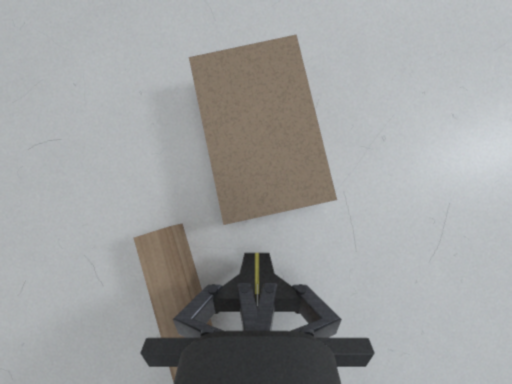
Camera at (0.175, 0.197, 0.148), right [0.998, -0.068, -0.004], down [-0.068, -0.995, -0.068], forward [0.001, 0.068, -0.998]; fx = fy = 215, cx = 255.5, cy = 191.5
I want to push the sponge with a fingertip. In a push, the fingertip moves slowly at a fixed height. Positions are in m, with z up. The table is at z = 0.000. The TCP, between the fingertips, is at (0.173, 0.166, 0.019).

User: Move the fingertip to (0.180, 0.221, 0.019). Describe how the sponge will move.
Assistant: It slides along with almost no turn.

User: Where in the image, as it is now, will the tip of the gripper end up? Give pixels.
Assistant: (261, 167)

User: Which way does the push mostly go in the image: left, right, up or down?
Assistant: up

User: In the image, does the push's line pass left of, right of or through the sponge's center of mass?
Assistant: Through it

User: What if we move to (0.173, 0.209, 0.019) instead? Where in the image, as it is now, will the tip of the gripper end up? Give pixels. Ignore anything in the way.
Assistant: (252, 186)

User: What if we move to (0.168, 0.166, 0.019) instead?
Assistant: (248, 259)

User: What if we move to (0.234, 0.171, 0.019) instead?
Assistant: (359, 244)

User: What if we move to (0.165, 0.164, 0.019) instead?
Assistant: (243, 264)
